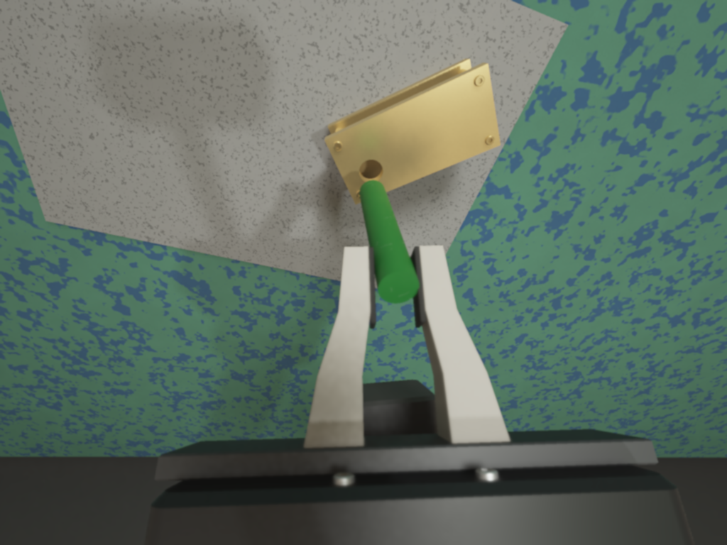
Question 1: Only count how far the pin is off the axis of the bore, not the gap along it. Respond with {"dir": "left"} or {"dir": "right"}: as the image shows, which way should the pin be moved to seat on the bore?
{"dir": "right"}

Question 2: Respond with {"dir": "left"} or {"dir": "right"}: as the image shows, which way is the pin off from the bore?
{"dir": "left"}

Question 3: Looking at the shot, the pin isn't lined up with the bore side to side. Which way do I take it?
Right

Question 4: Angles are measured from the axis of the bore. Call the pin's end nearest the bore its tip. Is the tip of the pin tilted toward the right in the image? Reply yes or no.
no

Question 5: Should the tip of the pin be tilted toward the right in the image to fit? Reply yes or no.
yes
